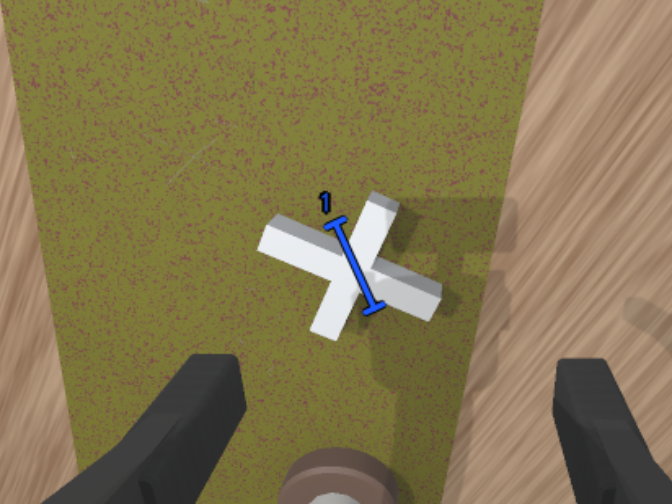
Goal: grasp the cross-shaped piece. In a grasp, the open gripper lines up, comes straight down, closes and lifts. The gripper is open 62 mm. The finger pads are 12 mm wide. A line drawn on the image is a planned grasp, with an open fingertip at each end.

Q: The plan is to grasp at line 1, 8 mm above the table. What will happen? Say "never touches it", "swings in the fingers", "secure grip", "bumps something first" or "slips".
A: secure grip
